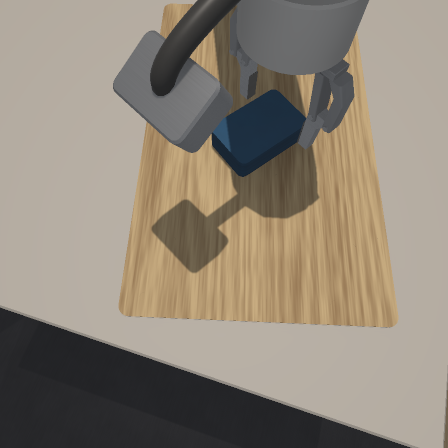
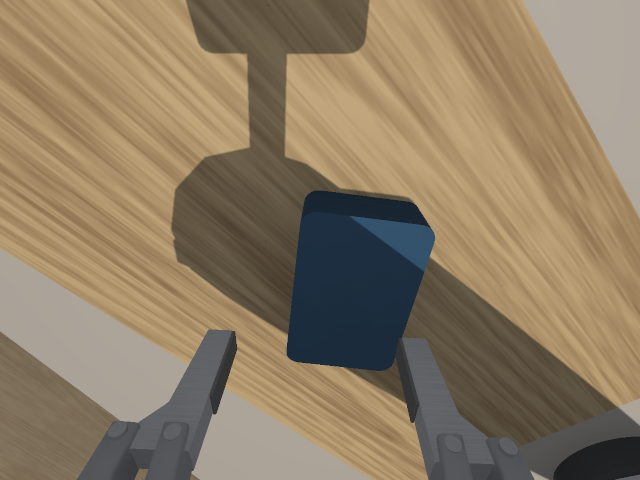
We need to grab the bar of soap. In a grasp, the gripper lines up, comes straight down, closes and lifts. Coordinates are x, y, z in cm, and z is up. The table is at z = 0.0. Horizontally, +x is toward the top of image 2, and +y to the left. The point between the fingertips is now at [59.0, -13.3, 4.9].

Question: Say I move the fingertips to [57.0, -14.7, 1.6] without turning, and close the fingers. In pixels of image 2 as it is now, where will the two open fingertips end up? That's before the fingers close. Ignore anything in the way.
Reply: [283, 321] and [406, 326]

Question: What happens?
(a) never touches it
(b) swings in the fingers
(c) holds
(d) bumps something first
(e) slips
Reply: c

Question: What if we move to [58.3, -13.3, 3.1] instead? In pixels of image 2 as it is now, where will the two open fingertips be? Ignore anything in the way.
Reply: [248, 323] and [387, 329]

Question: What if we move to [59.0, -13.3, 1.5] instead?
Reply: [253, 287] and [383, 293]
